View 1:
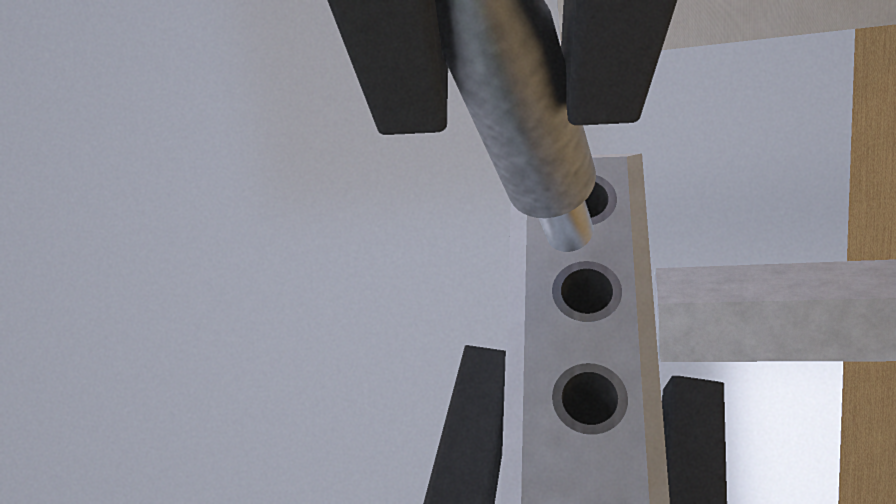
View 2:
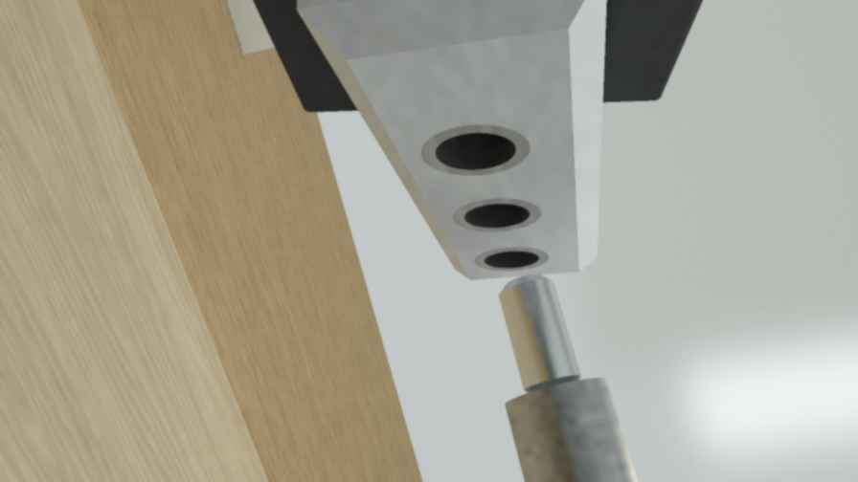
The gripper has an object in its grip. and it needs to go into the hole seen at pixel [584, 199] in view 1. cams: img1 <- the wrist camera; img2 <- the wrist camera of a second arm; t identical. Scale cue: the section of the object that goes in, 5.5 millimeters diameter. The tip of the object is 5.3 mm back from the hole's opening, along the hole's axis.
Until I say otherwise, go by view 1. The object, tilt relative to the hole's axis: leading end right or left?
right

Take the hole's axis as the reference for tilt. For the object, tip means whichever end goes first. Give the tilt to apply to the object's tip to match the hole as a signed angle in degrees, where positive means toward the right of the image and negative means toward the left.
-12°

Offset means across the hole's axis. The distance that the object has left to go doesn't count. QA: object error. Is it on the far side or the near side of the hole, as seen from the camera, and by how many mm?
Near side, 9.0 mm

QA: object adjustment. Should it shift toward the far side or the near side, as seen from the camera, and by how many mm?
Far side, 9.0 mm

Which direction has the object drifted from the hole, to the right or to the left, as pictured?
It has drifted to the left.

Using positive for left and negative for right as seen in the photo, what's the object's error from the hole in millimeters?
+1.5 mm
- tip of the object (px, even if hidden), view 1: (571, 235)
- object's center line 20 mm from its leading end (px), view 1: (530, 125)
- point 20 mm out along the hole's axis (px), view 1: (588, 90)
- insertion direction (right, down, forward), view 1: [0.13, 0.50, 0.85]
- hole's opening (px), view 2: (511, 259)
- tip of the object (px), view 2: (523, 281)
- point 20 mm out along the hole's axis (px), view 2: (522, 443)
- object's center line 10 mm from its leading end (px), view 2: (552, 381)
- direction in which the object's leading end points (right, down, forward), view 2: [-0.22, -0.91, 0.35]
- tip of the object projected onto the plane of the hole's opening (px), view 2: (520, 230)
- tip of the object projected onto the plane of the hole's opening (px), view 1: (570, 258)

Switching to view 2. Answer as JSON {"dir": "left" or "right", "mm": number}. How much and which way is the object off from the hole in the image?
{"dir": "right", "mm": 1.1}

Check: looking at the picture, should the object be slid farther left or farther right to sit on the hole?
Farther left
